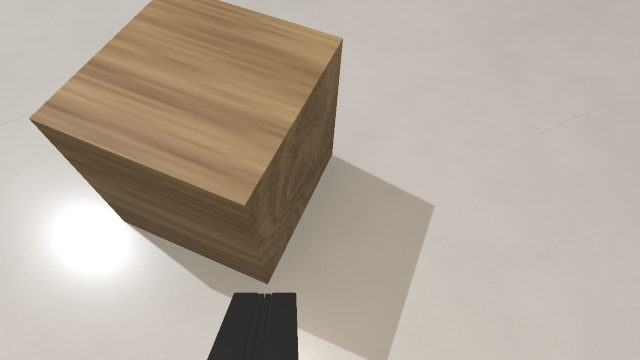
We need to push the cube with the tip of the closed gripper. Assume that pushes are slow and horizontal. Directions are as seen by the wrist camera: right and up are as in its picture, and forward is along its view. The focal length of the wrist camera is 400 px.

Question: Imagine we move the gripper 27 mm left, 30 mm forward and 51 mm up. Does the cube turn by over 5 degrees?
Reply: No

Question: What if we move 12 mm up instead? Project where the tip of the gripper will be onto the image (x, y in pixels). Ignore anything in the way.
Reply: (266, 277)
